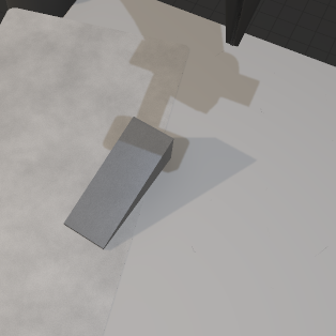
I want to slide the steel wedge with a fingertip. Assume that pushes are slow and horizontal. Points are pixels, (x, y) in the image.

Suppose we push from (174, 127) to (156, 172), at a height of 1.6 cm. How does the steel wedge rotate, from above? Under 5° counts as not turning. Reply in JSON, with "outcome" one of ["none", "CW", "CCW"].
{"outcome": "CW"}
